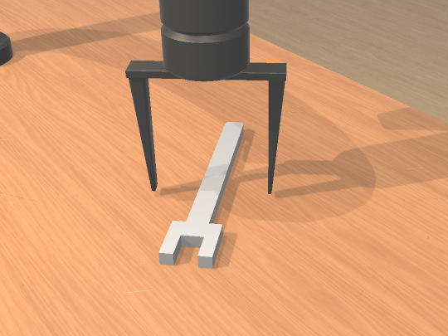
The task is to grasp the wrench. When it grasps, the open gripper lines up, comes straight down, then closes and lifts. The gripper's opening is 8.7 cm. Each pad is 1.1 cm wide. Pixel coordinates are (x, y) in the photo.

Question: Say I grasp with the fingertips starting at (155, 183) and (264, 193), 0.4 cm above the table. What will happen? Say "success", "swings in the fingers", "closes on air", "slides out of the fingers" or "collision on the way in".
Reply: success
